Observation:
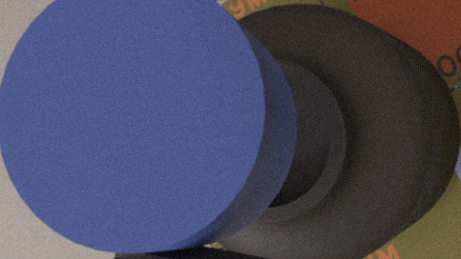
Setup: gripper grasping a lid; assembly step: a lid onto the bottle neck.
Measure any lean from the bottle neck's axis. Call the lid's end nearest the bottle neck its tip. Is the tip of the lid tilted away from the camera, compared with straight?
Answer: Yes
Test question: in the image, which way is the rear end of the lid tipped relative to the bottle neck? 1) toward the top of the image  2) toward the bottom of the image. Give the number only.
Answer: 1
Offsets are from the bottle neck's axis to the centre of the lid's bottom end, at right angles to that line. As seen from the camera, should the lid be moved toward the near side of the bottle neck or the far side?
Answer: near
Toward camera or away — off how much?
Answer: 3.7 mm away from the camera.
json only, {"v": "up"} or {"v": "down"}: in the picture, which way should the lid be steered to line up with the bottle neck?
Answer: {"v": "down"}
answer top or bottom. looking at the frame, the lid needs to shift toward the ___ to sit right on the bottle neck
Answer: bottom
